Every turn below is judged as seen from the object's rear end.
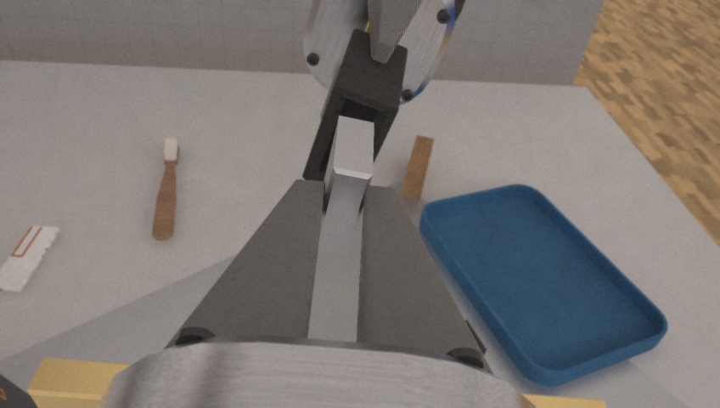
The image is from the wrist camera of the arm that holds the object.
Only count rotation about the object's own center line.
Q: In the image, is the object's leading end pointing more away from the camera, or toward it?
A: away
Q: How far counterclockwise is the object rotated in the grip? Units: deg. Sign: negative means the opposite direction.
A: -7.8
